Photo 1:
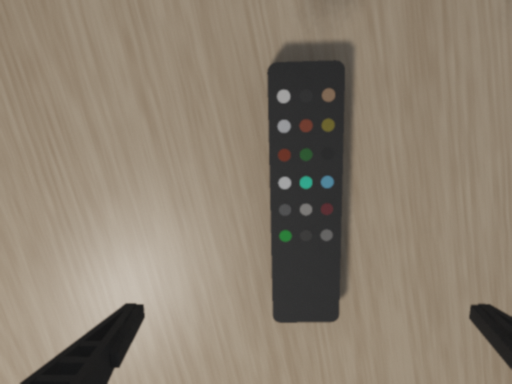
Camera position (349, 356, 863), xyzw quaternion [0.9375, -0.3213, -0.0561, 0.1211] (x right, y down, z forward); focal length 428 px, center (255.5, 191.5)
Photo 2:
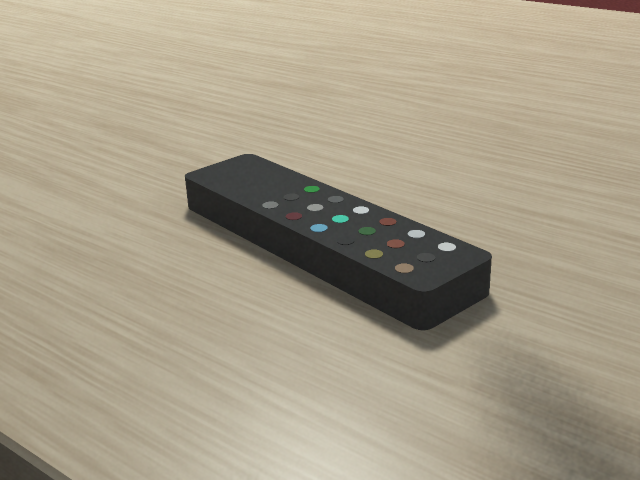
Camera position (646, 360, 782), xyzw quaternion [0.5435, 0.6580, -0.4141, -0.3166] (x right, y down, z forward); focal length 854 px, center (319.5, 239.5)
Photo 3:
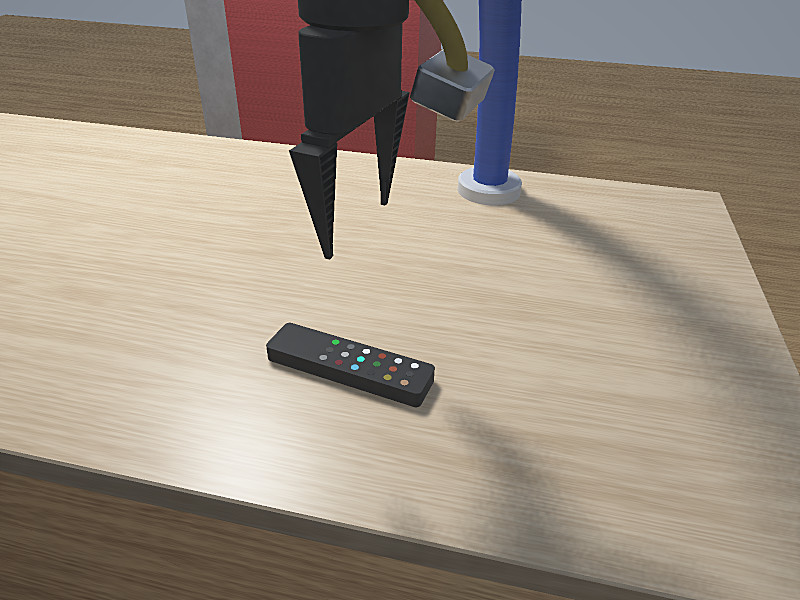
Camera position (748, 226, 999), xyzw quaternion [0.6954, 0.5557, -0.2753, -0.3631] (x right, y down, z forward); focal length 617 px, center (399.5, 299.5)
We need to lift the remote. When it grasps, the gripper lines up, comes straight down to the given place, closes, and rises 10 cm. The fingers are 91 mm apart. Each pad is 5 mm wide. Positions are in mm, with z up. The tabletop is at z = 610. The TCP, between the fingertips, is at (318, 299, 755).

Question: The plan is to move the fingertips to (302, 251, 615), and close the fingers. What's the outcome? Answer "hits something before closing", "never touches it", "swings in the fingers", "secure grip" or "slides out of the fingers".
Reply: secure grip
